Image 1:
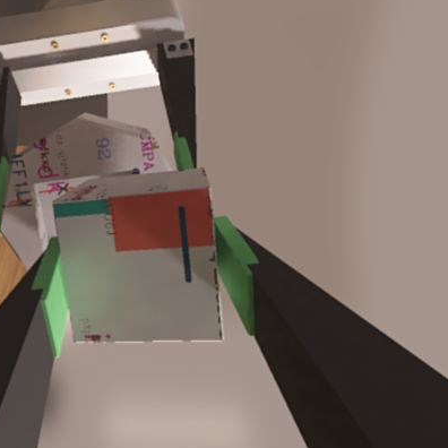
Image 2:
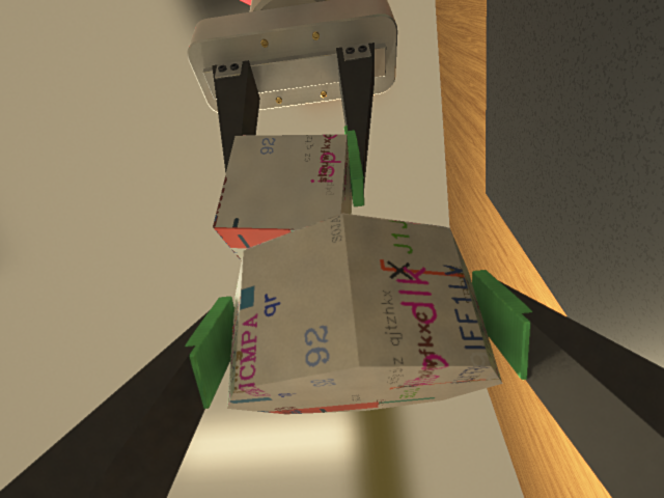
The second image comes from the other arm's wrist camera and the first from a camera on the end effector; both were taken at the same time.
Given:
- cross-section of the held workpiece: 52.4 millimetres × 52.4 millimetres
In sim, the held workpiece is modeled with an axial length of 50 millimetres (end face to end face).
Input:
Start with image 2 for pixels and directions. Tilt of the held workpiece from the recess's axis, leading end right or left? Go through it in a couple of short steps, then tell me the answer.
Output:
Leading end at (288, 256)
30 mm back along its center line: (295, 201)
If it were straight, that would be at (287, 205)
The difference has a component of 8.7 px right
At about 1.98 px/mm, that's 8.7 / 1.98 = 4.4 mm
Its back end leans asin(4.4 / 30) = 8° that way, so its leading end points left
Answer: left
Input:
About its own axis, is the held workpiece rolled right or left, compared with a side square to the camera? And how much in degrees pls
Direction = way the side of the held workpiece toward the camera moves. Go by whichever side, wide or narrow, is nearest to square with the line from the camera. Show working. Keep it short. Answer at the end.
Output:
Across its leading end, its midline runs from (234, 254) to (344, 257)
Square to the camera, that would run from (231, 248) to (343, 263)
So it's rolled about 15° left
Answer: left, 15°
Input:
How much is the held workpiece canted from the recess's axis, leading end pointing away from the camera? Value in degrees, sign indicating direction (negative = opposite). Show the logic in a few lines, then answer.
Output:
Leading end at (288, 256)
30 mm back along its center line: (295, 201)
If it were straight, that would be at (287, 205)
The difference has a component of 3.8 px towards the camera
At about 1.24 px/mm, that's 3.8 / 1.24 = 3.1 mm
Its back end leans asin(3.1 / 30) = 6° that way, so its leading end points away from the camera
Answer: +6
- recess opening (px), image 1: (93, 229)
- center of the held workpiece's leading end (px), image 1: (150, 229)
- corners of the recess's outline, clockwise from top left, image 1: (29, 184), (139, 169), (153, 271), (50, 284)
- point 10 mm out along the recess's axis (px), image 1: (91, 236)
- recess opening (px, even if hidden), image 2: (352, 284)
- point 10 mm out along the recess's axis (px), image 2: (350, 265)
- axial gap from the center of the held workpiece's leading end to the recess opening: 17.1 mm
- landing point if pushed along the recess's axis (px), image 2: (288, 289)
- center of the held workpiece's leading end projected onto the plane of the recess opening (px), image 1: (148, 218)
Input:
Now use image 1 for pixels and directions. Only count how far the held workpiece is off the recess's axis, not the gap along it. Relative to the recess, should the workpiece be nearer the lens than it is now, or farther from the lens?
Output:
Farther
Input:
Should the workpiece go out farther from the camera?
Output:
Yes
